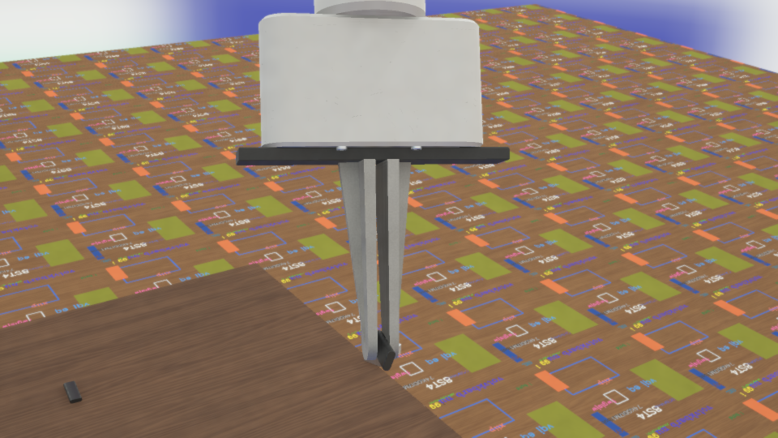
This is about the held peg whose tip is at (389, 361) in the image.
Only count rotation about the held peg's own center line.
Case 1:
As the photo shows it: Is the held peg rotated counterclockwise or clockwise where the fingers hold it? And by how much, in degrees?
Clockwise, 18°

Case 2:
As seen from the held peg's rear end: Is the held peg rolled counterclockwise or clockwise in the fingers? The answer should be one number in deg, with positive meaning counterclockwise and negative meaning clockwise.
18

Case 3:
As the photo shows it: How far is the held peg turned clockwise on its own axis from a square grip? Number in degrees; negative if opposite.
18

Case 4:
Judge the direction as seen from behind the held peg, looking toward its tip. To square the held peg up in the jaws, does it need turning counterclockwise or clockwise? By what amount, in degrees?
Clockwise, 18°
